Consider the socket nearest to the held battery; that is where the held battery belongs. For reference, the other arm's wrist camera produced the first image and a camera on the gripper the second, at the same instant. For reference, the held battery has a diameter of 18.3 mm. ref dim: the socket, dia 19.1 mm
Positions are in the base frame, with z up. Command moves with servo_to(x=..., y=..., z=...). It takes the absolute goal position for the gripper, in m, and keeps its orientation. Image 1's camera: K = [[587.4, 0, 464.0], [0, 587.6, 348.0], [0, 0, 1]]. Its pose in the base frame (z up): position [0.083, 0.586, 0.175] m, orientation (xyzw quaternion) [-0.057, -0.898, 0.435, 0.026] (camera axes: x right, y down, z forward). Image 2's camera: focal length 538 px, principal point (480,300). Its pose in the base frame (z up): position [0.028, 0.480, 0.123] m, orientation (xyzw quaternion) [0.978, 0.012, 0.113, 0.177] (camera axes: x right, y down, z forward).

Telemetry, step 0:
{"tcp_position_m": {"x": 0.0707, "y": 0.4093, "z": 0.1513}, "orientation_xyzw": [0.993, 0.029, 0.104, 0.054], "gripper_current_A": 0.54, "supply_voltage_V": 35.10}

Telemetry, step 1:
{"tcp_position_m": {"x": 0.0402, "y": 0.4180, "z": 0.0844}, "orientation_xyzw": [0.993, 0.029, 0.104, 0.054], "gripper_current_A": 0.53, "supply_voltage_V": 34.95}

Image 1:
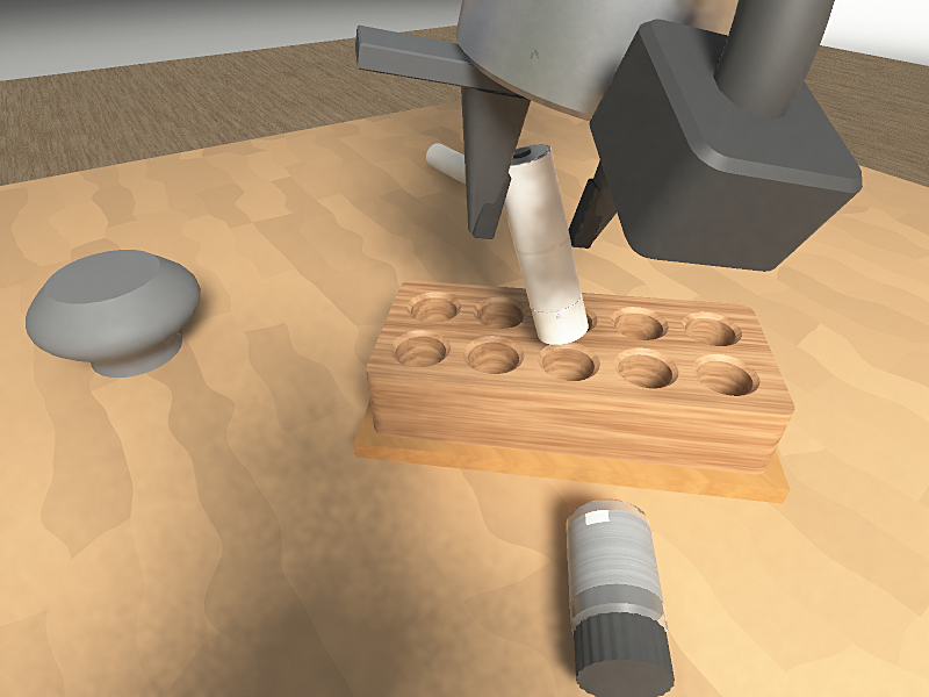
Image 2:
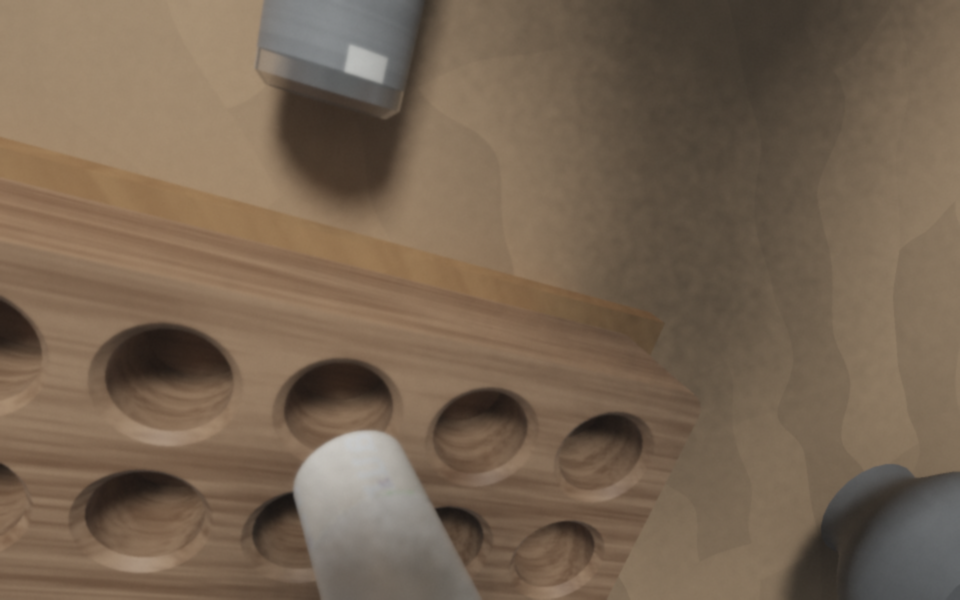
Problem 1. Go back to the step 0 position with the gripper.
servo_to(x=0.0707, y=0.4093, z=0.1513)

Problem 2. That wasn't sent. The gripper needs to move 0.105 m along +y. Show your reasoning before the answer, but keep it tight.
Now at {"x": 0.0402, "y": 0.4180, "z": 0.0844}
Move by {"x": 0.0000, "y": 0.1050, "z": 0.0000}
x: 0.0402 + 0.0000 = 0.0402
y: 0.4180 + 0.1050 = 0.5230
z: 0.0844 + 0.0000 = 0.0844
=> servo_to(x=0.0402, y=0.5230, z=0.0844)
